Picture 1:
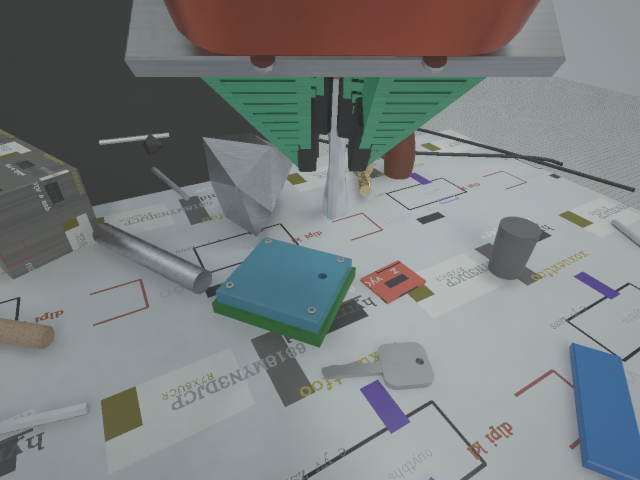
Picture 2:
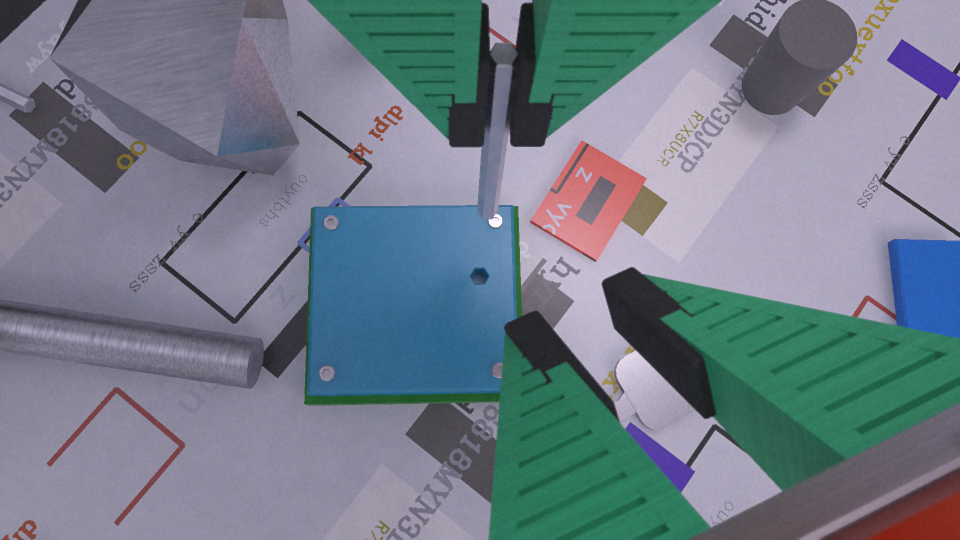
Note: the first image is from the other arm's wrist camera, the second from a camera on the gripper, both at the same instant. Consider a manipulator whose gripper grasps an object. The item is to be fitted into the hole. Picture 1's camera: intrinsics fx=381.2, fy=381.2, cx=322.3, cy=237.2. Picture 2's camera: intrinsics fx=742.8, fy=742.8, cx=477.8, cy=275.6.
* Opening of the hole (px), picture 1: [322, 275]
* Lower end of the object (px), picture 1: [331, 218]
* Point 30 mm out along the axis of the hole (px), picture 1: [323, 231]
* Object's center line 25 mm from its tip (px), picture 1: [333, 173]
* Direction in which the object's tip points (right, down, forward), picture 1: [-0.03, 0.84, 0.55]
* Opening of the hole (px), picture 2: [479, 275]
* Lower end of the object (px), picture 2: [487, 211]
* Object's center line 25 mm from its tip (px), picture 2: [491, 169]
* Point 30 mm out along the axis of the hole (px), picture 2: [483, 247]
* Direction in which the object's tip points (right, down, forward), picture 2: [-0.03, 0.27, 0.96]
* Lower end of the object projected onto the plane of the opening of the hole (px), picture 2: [482, 247]
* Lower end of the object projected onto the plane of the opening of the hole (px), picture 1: [329, 267]
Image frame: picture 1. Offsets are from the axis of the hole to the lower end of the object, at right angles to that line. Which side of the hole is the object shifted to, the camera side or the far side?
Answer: The far side, 7 mm.
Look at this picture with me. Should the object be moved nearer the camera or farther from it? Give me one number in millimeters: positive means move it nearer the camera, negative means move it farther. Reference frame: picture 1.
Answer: +7 mm
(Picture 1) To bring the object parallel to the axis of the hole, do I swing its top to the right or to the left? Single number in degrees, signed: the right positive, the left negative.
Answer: -1
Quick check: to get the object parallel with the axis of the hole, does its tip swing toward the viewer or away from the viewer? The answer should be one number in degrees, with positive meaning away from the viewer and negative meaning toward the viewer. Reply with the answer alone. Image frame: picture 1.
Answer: 2
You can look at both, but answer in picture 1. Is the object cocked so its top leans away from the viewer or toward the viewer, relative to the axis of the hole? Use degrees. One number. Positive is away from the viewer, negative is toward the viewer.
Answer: 2
